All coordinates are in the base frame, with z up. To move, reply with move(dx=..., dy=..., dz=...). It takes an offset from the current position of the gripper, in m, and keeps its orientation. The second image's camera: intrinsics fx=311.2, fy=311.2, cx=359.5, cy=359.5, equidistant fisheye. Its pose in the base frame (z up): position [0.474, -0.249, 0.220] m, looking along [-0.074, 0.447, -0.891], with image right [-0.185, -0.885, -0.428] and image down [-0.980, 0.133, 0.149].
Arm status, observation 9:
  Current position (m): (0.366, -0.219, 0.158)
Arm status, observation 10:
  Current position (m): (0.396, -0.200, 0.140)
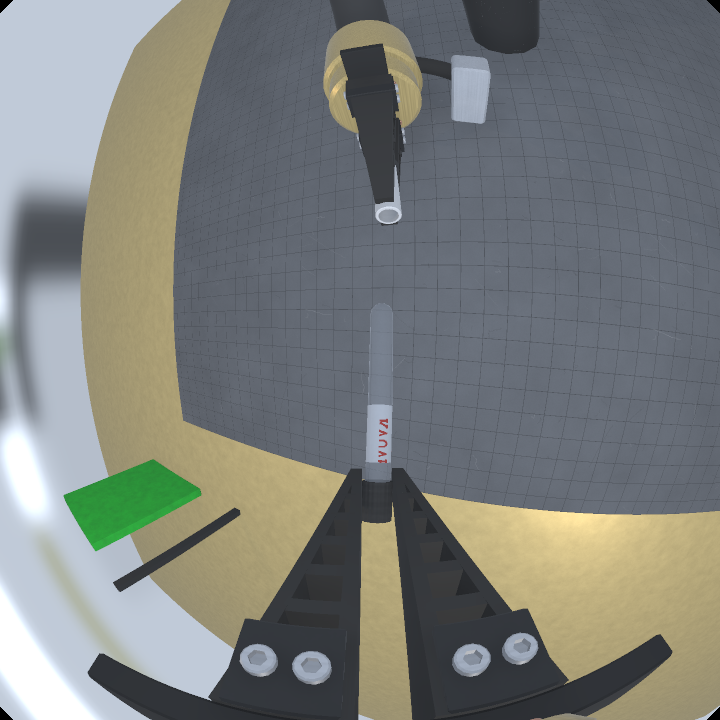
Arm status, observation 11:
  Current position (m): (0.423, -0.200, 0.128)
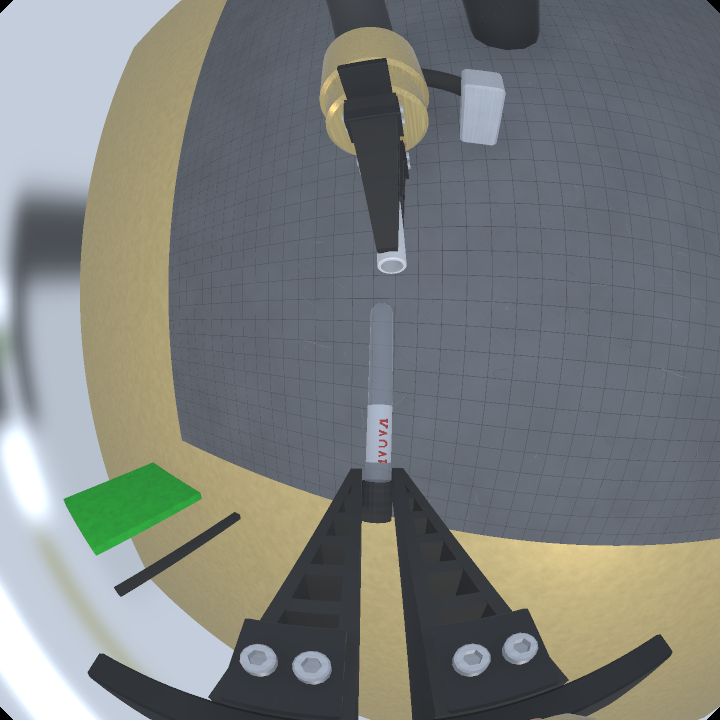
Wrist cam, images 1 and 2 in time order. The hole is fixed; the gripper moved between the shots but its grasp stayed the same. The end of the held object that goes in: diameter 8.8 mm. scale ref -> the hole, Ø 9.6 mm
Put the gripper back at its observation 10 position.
move(dx=-0.027, dy=0.000, dz=0.012)
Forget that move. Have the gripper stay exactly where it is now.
move(dx=0.000, dy=0.000, dz=0.000)
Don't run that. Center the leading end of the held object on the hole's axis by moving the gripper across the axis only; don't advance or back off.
move(dx=-0.001, dy=-0.004, dz=-0.003)
